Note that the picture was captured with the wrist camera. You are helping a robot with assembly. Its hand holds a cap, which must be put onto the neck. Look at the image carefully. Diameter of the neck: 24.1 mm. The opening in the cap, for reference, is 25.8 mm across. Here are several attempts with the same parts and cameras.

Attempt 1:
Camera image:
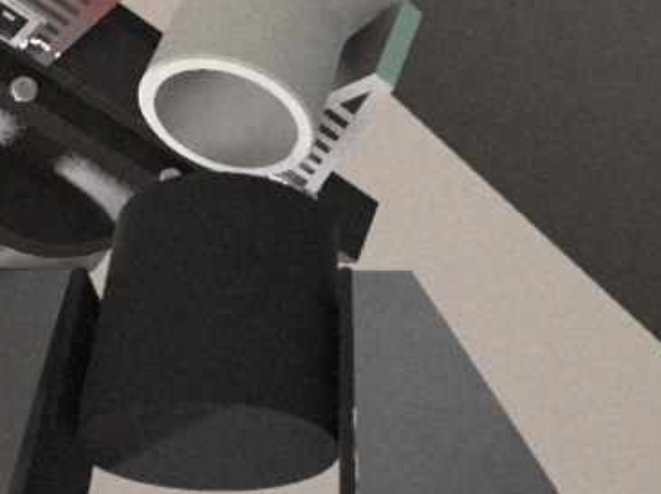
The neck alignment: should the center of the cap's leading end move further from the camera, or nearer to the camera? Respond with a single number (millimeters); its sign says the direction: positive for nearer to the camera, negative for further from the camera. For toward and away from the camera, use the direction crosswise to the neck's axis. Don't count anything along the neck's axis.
7.3
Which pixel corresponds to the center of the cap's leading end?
[228, 235]
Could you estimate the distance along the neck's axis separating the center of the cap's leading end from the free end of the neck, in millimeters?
11.7 mm

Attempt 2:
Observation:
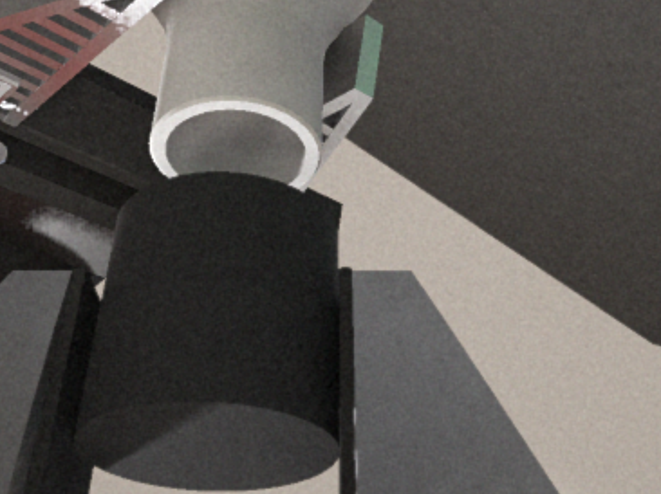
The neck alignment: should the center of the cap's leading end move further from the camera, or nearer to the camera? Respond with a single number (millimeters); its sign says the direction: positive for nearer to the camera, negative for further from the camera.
0.0
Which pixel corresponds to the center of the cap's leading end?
[228, 235]
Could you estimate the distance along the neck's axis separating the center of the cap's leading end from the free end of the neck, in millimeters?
13.1 mm

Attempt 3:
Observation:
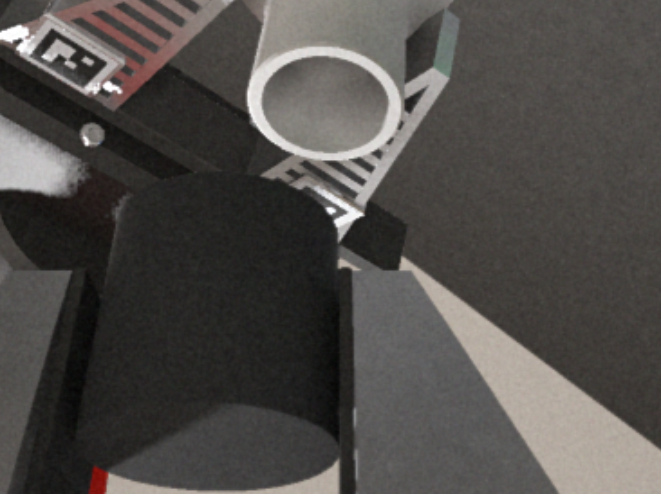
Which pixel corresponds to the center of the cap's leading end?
[228, 235]
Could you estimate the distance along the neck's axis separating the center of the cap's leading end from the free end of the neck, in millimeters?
26.6 mm

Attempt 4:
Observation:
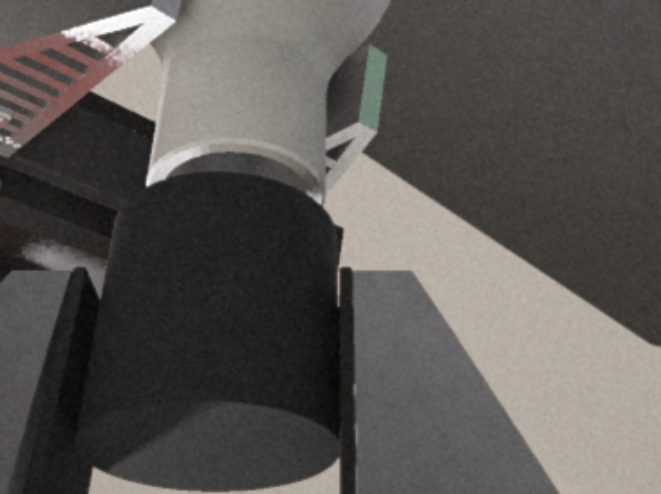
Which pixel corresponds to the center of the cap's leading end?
[226, 235]
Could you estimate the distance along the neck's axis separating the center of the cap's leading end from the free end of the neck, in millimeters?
6.1 mm

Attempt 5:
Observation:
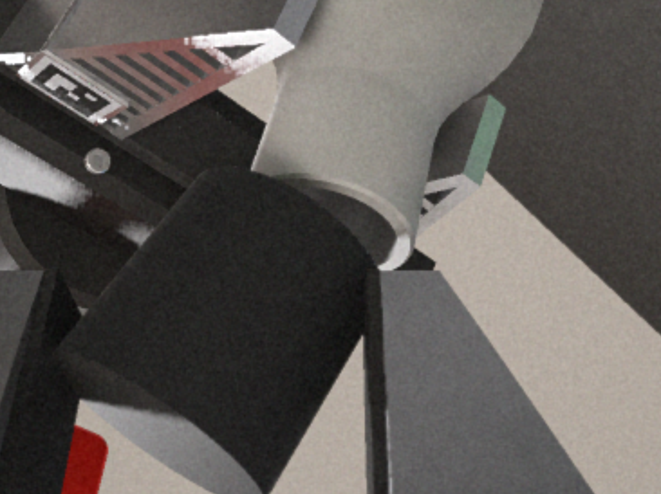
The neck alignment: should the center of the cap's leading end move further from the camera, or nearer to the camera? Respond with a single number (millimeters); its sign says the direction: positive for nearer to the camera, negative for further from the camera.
-1.5
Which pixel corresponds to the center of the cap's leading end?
[286, 243]
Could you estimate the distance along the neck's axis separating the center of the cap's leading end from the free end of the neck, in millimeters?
4.2 mm

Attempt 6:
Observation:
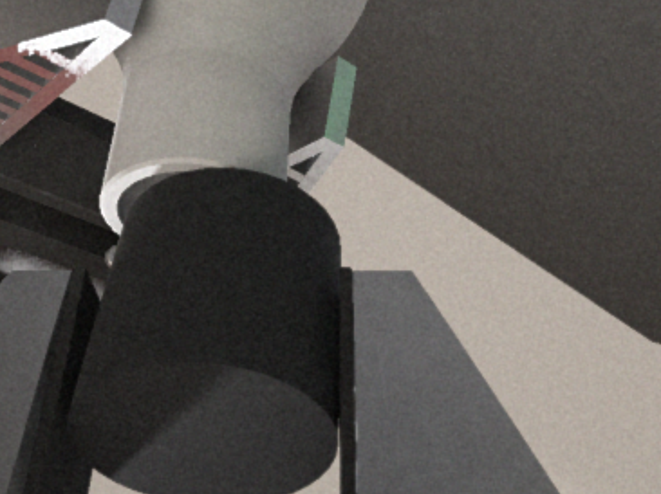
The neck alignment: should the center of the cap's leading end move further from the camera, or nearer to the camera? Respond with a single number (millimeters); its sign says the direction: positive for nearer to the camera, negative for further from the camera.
2.0
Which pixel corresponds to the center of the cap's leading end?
[232, 245]
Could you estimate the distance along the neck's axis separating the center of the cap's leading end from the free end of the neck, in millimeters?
2.8 mm

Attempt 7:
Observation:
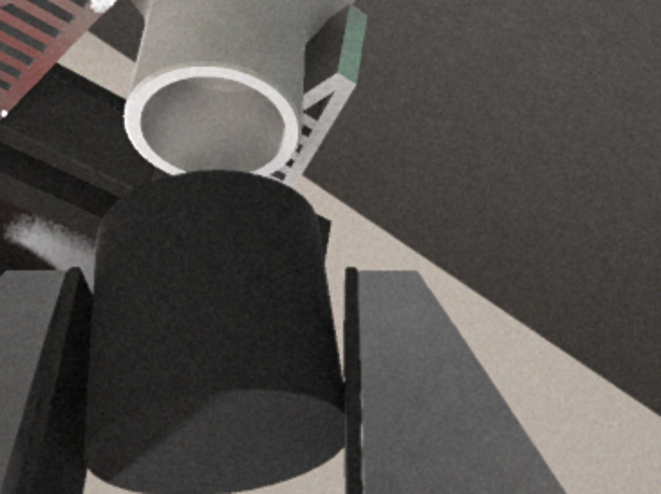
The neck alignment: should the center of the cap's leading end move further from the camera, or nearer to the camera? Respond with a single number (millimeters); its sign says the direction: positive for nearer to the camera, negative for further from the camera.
6.0
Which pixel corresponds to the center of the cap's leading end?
[210, 237]
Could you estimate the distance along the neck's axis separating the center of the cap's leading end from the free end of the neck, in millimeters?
13.5 mm
